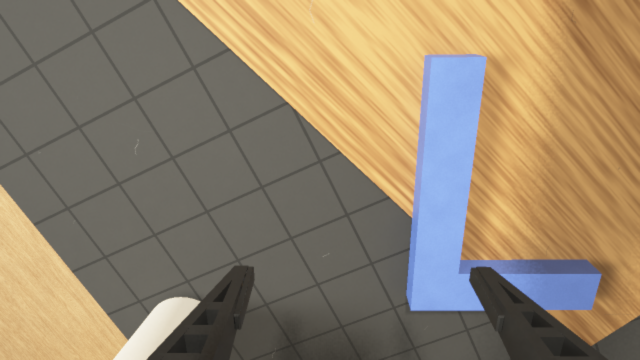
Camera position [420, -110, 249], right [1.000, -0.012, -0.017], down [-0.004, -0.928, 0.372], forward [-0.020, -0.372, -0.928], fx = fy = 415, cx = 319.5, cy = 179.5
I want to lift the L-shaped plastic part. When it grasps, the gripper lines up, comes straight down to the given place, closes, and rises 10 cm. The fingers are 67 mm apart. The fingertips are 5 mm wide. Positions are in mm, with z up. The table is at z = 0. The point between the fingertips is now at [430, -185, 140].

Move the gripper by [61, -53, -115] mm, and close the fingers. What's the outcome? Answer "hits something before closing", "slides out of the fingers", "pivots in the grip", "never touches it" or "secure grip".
never touches it

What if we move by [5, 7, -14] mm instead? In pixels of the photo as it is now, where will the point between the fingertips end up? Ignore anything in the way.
[372, 230]
